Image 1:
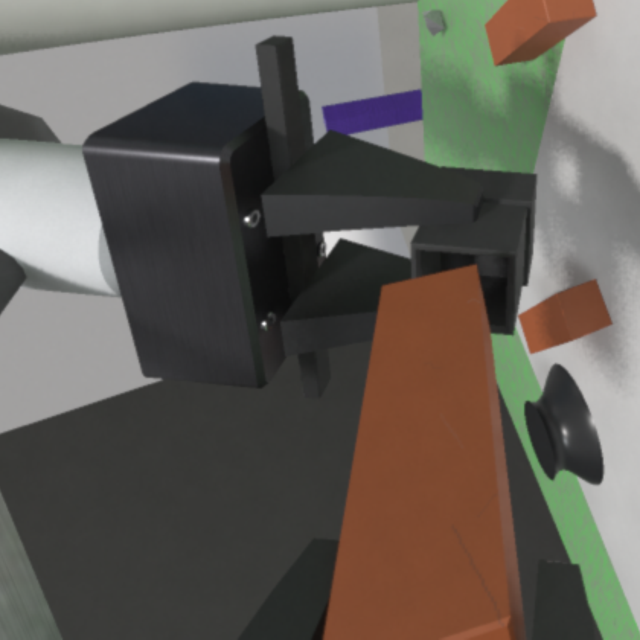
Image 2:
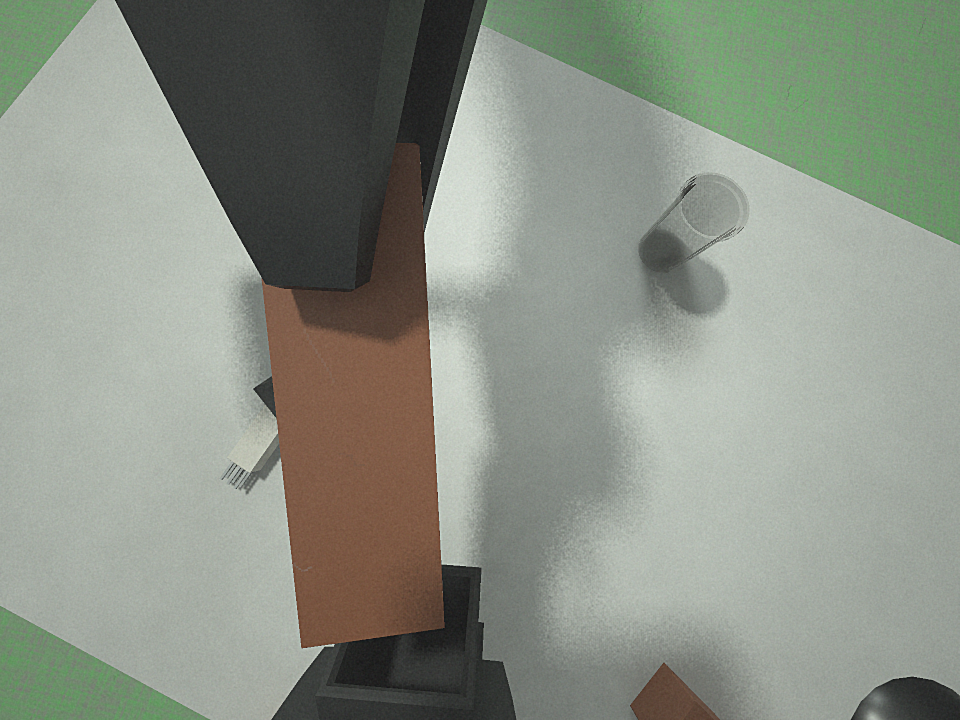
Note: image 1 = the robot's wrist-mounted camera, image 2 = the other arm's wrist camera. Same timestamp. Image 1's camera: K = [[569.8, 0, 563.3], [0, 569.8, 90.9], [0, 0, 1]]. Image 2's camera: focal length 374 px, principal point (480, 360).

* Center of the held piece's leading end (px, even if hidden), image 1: (439, 312)
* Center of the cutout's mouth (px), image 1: (463, 291)
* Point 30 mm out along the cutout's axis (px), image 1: (433, 387)
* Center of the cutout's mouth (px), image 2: (411, 620)
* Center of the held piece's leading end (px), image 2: (383, 590)
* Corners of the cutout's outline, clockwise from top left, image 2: (374, 566), (471, 574), (461, 691), (333, 679)
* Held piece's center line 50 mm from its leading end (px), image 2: (363, 320)
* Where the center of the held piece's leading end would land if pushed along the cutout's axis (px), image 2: (386, 634)
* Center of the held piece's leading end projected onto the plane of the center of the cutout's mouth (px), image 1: (451, 277)
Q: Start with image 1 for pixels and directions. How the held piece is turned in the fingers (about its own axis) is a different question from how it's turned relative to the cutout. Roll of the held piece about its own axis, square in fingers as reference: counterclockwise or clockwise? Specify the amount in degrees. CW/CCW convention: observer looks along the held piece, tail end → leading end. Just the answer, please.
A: Counterclockwise, 11°
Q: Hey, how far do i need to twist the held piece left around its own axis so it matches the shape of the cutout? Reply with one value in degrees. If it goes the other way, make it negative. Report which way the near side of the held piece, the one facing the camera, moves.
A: -11
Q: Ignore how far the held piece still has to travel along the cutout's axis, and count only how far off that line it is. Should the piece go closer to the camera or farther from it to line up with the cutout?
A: Farther
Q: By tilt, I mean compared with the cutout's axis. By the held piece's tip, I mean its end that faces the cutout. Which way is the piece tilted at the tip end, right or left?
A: Left
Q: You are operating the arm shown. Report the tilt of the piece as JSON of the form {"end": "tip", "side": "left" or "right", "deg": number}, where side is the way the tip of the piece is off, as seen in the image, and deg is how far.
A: {"end": "tip", "side": "left", "deg": 12}
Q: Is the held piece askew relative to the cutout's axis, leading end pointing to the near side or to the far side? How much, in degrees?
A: Far side, 9°
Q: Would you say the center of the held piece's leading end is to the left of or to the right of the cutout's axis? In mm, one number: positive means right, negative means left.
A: -4
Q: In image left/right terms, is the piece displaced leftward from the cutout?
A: Yes
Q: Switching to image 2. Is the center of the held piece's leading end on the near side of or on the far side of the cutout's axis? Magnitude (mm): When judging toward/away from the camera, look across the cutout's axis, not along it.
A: Near side, 2 mm
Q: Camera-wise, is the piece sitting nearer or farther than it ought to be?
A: nearer
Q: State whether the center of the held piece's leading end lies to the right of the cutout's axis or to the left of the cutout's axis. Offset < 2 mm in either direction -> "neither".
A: Left
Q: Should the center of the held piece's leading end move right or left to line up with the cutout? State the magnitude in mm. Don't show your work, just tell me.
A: Right, 5 mm
